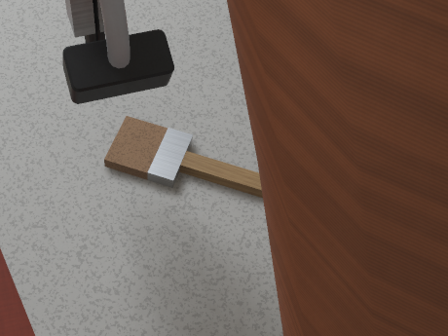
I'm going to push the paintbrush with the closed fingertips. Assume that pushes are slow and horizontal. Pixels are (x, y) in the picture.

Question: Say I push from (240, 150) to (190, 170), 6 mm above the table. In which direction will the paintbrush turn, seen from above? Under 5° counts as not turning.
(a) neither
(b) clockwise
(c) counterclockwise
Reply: b
